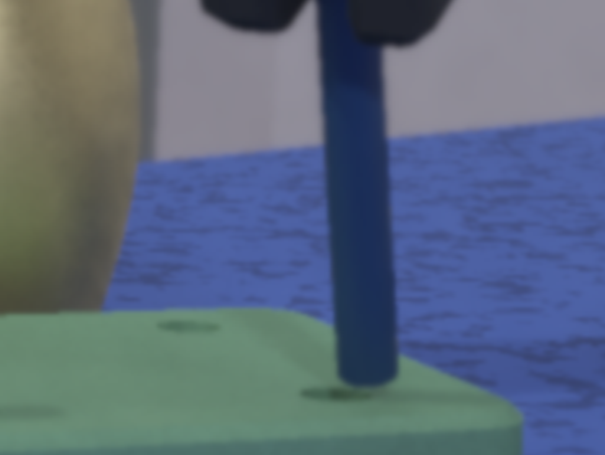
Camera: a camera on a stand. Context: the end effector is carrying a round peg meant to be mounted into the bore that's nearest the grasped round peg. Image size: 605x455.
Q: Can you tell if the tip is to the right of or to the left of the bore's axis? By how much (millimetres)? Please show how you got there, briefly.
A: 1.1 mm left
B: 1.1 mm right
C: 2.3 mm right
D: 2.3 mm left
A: Tip at (368, 370), bore at (335, 394)
Gap along the axis ≈ 1.9 mm
Pushed straight in, it lands at (367, 396)
Its miss has a component of 31.6 px right
Scale that way ≈ 13.61 px/mm
Offset = 31.6 / 13.61 = 2.3 mm
So: C

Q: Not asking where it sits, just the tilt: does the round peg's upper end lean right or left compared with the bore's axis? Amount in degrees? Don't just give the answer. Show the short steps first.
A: Tip at (368, 370)
20 mm back along its center line: (355, 132)
If it were straight, that would be at (380, 99)
The difference has a component of 23.6 px left
At about 13.88 px/mm, that's 23.6 / 13.88 = 1.7 mm
Its upper end leans asin(1.7 / 20) = 5° that way, so its tip points right
So: left, 5°

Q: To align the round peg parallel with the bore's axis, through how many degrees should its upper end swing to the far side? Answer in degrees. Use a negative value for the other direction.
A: +23

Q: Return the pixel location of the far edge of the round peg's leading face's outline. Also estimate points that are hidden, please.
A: (367, 353)

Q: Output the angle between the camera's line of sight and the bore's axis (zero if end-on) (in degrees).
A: 79°

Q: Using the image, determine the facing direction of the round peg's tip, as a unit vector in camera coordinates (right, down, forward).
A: [0.05, 0.90, 0.43]

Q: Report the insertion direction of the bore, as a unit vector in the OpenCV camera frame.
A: [-0.04, 1.00, 0.05]
